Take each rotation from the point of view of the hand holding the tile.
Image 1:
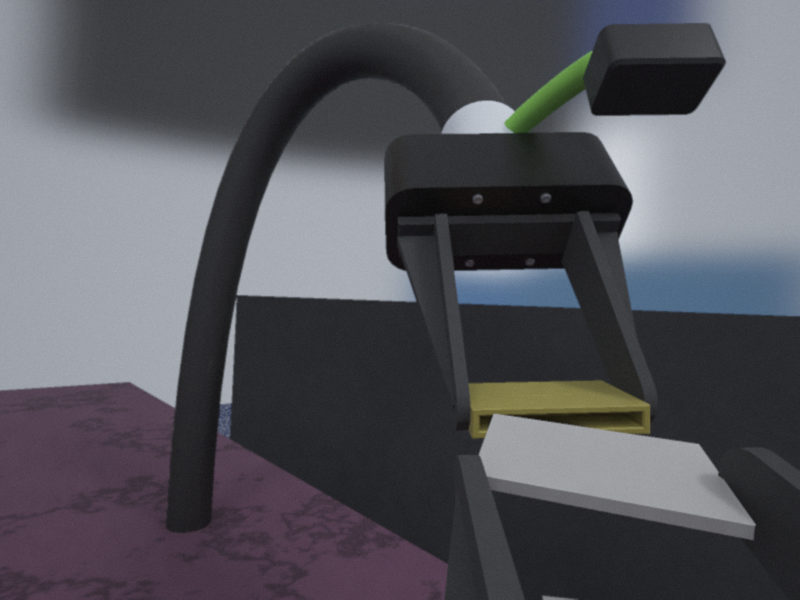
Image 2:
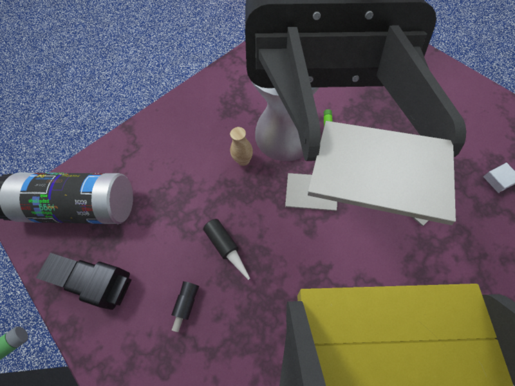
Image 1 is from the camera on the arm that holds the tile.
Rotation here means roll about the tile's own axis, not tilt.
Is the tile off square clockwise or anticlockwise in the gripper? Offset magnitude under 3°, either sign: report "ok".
clockwise
